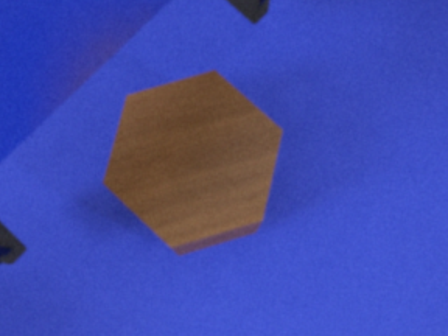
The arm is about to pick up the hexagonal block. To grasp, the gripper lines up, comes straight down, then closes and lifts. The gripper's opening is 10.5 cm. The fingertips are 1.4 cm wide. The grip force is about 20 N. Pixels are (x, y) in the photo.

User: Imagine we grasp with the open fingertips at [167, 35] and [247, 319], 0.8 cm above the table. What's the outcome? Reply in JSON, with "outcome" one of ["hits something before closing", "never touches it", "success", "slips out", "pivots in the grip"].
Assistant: {"outcome": "success"}
